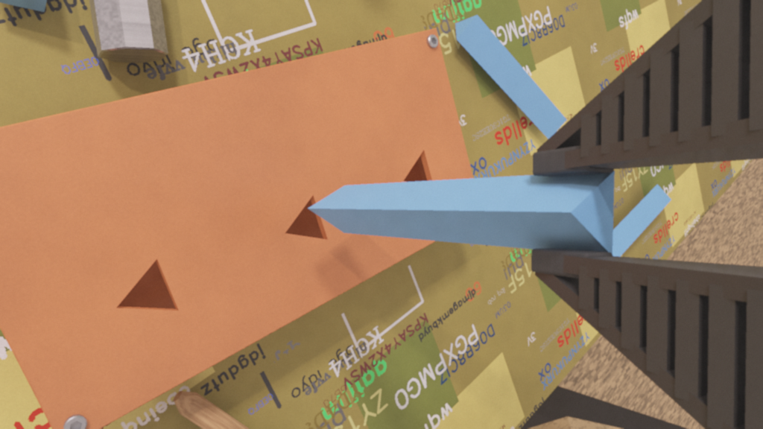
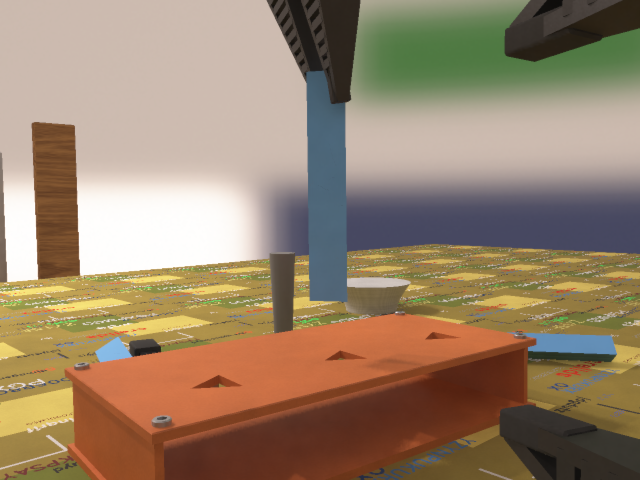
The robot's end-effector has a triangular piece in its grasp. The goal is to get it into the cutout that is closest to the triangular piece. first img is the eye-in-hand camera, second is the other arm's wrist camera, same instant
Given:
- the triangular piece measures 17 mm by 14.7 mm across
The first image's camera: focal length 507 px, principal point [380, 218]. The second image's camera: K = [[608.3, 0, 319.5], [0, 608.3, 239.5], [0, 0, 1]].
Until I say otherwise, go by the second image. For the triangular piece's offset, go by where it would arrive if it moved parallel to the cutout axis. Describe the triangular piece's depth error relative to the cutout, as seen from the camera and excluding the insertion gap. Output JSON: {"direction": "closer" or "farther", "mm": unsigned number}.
{"direction": "farther", "mm": 4.0}

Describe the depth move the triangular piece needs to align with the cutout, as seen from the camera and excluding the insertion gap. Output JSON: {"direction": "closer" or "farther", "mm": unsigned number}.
{"direction": "closer", "mm": 4.0}

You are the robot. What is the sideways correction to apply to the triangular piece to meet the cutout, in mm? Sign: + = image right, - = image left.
+5.6 mm

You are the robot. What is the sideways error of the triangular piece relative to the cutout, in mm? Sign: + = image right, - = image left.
-5.6 mm

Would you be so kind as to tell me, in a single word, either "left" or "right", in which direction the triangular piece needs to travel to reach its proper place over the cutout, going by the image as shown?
right
